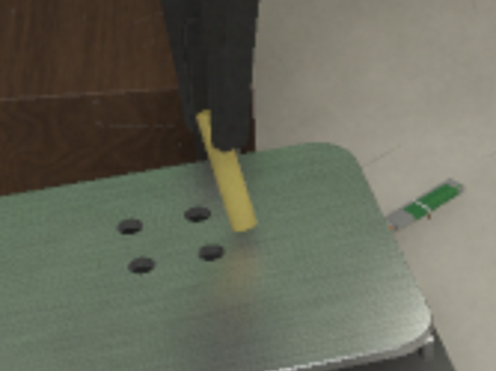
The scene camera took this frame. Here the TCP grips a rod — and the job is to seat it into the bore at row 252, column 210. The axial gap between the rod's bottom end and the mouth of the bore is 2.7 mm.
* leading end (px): (245, 227)
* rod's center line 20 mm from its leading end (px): (224, 163)
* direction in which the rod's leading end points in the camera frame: [0.27, 0.94, 0.21]
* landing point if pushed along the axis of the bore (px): (245, 234)

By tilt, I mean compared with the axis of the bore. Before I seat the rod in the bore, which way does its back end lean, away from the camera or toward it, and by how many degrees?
Away from the camera, by 18 degrees.

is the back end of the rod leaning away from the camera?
yes

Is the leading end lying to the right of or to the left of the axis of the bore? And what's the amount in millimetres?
10 mm right

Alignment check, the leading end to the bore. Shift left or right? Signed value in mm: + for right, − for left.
-10

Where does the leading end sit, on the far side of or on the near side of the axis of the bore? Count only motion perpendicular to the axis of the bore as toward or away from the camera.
far side

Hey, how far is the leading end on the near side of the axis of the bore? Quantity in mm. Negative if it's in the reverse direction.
-7

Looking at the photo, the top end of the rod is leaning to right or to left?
left
